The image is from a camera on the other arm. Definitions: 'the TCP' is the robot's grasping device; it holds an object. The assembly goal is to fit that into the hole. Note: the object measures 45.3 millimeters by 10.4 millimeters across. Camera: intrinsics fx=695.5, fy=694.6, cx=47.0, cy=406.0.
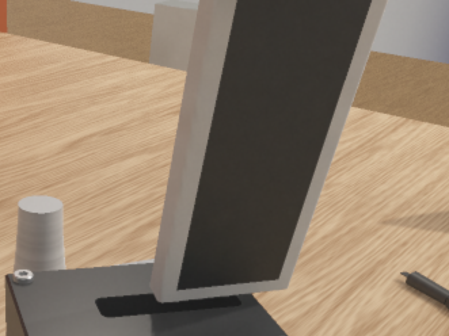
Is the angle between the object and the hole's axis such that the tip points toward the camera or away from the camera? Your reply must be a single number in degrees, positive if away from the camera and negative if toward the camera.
7.1
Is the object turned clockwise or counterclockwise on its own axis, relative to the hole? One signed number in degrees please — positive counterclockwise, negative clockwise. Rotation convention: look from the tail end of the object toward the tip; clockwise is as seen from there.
0.9
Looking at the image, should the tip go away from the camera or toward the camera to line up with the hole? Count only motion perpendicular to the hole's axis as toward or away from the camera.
toward
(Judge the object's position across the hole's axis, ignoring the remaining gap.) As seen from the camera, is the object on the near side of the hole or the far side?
far
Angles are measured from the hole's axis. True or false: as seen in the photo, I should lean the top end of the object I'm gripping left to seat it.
True
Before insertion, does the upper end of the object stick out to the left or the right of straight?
right
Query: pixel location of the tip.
[218, 288]
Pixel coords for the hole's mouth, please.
[168, 301]
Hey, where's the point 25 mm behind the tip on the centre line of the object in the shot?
[236, 220]
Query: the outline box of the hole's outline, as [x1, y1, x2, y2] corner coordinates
[92, 286, 244, 318]
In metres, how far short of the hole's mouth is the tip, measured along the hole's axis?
0.003 m
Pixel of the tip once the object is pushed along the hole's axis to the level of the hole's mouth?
[216, 297]
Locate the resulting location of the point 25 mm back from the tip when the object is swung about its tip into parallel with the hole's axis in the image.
[232, 215]
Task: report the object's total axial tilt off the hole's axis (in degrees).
7.6
